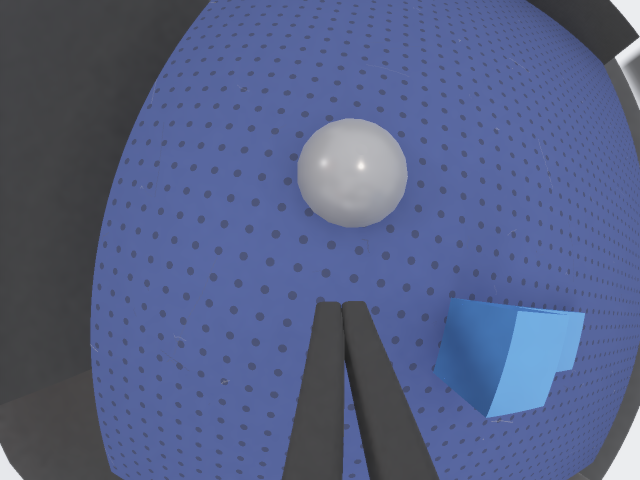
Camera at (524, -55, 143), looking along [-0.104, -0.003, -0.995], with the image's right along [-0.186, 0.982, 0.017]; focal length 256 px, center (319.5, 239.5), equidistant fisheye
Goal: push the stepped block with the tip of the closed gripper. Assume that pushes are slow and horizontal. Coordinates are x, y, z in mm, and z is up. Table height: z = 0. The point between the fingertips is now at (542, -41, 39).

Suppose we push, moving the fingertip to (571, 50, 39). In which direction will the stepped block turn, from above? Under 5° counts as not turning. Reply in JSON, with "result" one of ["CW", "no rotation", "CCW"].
{"result": "CCW"}
